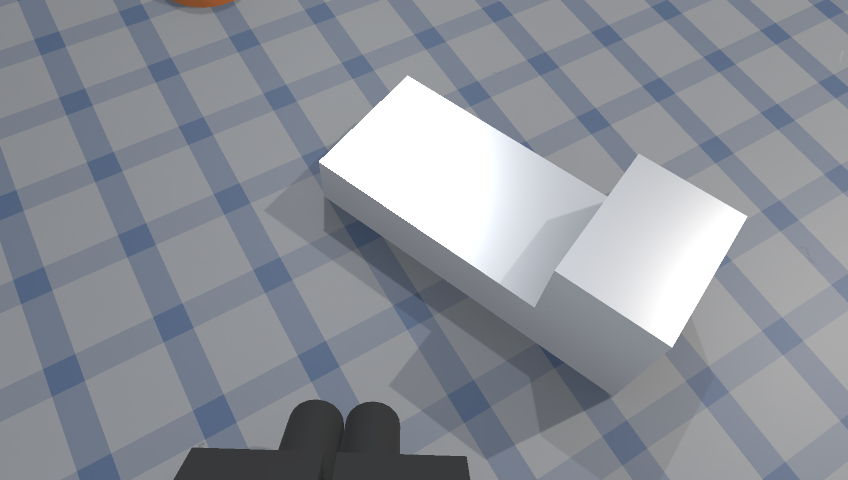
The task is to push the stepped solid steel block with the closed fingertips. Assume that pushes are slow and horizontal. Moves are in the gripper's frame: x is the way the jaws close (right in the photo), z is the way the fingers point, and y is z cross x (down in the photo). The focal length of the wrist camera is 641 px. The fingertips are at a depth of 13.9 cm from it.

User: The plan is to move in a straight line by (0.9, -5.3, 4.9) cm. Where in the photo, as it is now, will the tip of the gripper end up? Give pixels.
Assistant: (398, 153)

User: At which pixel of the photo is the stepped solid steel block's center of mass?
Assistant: (534, 233)

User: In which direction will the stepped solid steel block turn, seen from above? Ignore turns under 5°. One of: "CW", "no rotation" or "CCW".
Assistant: CW
